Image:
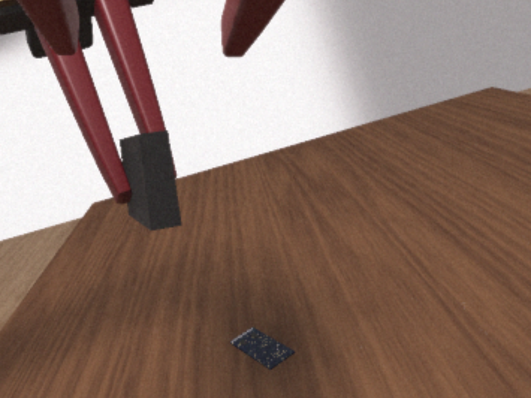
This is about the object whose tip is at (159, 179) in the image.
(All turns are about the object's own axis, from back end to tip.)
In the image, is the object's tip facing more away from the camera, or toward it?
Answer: Toward

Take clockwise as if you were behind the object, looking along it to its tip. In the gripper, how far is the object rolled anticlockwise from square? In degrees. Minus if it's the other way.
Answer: 7.9

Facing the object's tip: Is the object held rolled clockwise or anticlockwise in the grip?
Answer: Clockwise
